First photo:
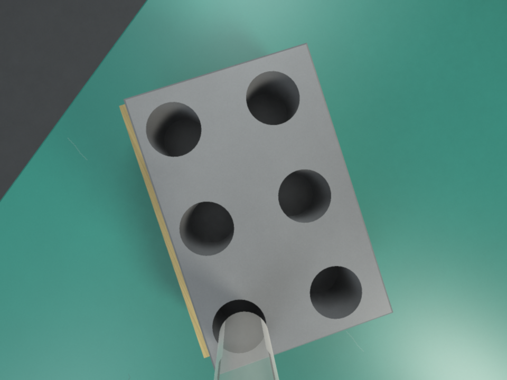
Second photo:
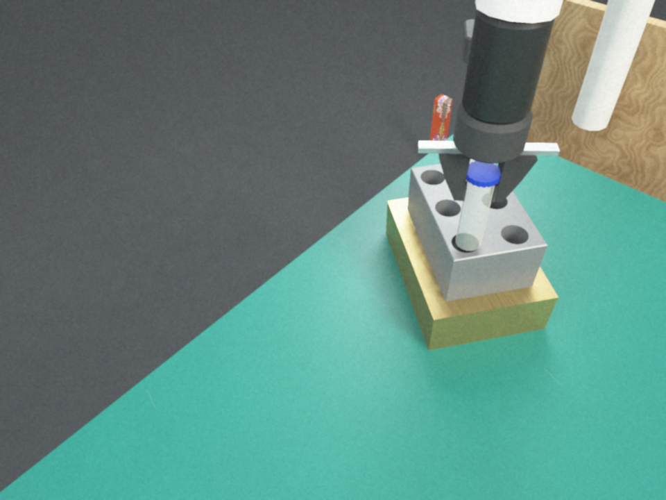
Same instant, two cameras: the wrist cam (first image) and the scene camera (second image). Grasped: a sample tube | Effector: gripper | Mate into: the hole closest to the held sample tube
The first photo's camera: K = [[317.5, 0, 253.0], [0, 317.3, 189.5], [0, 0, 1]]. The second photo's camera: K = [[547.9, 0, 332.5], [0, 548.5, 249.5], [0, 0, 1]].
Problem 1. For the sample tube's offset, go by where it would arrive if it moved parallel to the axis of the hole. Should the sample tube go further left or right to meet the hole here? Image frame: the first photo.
left

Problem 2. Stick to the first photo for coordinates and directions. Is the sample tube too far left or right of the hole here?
right

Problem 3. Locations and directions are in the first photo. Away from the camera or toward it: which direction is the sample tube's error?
Away from the camera.
